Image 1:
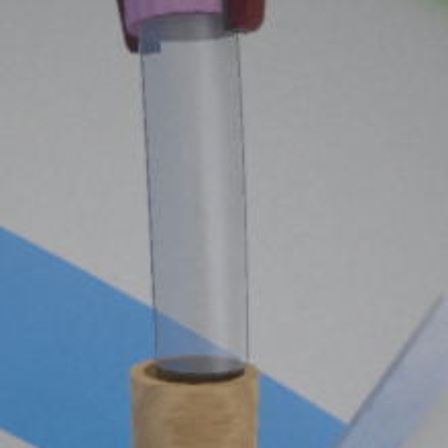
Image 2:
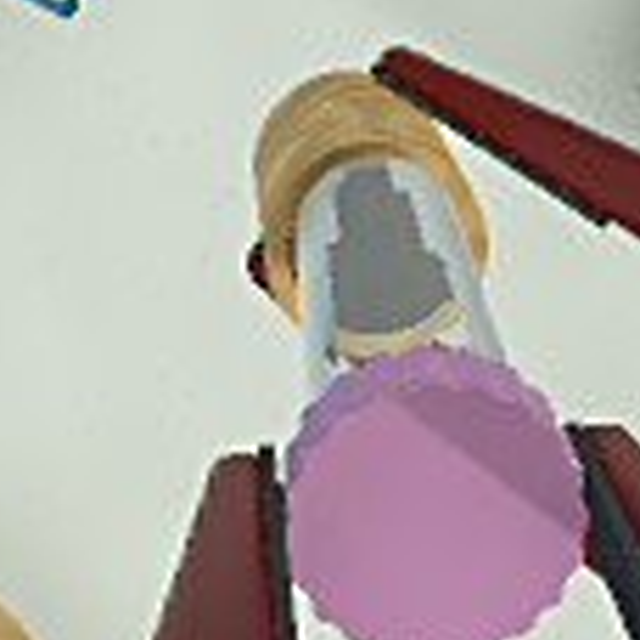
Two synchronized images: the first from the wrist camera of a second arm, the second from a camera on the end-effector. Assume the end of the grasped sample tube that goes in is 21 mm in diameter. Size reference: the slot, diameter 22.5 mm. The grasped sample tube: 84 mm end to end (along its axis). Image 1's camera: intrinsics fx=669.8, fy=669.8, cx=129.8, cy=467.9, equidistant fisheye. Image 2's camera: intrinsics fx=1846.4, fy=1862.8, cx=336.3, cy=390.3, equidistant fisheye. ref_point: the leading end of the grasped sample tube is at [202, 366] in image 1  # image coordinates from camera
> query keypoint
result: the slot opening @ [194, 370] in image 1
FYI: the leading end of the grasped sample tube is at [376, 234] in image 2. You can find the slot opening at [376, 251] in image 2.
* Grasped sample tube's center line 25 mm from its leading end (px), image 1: [199, 253]
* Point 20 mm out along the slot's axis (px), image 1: [193, 280]
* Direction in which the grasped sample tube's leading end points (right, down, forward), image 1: [0.05, 0.93, 0.38]
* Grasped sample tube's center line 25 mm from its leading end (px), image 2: [389, 298]
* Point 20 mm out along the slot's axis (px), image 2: [393, 302]
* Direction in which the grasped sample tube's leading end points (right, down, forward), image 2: [-0.04, -0.37, 0.93]
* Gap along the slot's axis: 0.5 mm
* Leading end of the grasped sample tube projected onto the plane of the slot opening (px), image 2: [376, 233]
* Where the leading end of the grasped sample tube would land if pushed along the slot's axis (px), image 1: [202, 368]
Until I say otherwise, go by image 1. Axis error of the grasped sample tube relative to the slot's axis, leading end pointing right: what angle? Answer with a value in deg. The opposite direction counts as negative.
1
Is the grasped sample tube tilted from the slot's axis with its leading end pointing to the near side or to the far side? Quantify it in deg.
1° to the near side
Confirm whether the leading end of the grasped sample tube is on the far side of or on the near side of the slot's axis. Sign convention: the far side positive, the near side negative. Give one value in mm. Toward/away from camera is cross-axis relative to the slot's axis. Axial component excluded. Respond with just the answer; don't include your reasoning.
1.6
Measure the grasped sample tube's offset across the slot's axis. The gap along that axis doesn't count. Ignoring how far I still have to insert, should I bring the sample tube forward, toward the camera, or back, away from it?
I should bring it forward.
